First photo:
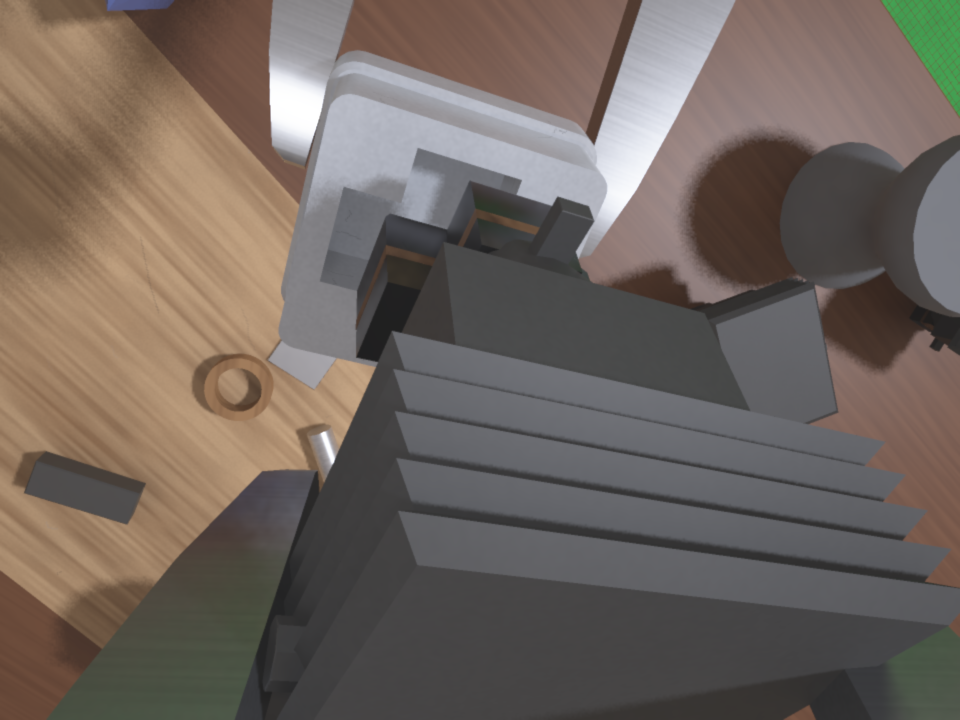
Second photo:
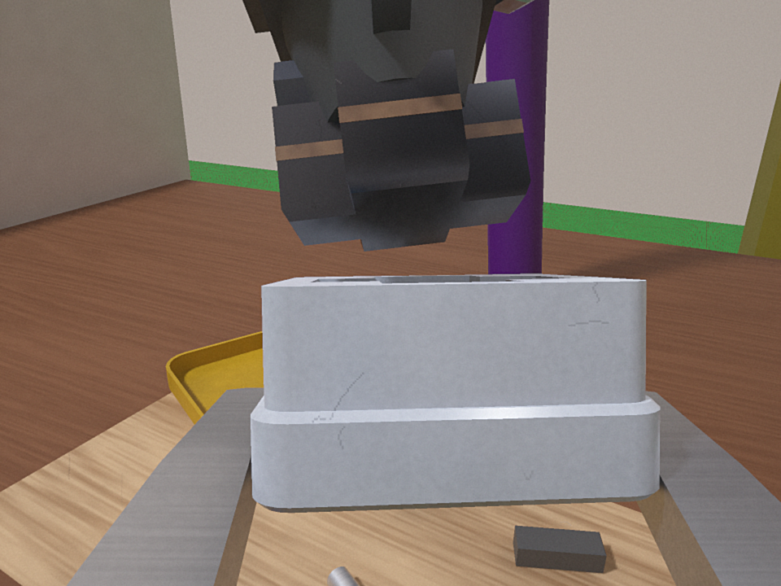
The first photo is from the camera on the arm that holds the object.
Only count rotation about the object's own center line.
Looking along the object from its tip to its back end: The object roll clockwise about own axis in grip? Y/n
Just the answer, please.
no
